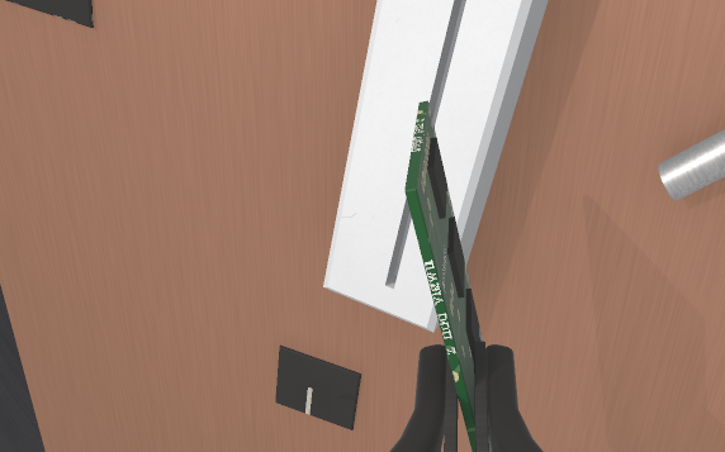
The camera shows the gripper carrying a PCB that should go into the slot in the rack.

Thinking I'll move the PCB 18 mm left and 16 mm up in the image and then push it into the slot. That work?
Not yet. Tilt the PCB's back end 17.0° left, pivoting on its leading end. Roll it 27.2° clockwise, as seen from its back end. Then make that move, and guide it straight in.
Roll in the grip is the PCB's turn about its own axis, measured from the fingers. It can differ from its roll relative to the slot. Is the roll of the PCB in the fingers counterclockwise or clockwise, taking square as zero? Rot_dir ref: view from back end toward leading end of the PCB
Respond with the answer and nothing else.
Counterclockwise
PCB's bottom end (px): (466, 285)
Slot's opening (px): (423, 148)
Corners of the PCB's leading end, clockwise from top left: (421, 110), (430, 108), (501, 423), (494, 424)
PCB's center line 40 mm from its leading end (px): (466, 407)
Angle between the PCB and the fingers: 0.0°
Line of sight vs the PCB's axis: 27.7°
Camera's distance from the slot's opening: 18.5 cm
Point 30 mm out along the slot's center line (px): (369, 199)
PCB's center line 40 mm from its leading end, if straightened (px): (390, 399)
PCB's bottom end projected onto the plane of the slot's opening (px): (503, 228)
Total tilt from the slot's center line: 17.1°
